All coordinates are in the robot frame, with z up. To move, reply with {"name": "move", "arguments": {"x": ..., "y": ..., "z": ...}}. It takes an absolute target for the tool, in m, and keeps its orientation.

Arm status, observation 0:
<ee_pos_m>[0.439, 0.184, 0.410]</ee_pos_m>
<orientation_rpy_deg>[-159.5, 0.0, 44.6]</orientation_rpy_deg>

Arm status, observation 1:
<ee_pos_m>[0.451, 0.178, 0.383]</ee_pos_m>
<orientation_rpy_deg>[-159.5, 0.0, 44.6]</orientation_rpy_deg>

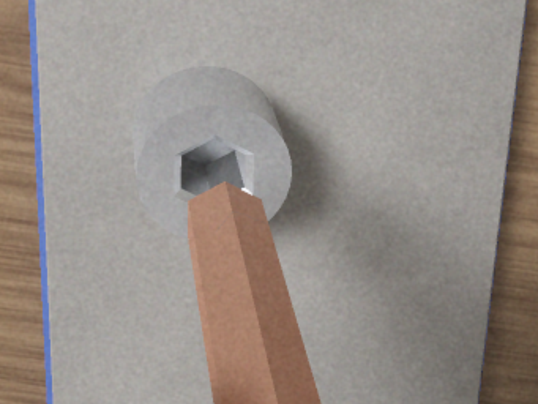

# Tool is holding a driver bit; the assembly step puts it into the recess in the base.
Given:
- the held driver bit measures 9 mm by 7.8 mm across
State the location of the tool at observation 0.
[0.439, 0.184, 0.410]

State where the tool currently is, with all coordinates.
[0.451, 0.178, 0.383]

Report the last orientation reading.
[-159.5, 0.0, 44.6]
